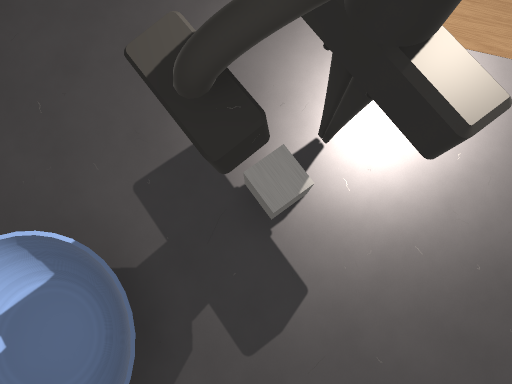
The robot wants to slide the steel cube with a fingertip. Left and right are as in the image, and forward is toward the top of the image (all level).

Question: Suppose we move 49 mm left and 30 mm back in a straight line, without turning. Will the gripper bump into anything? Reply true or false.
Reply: true
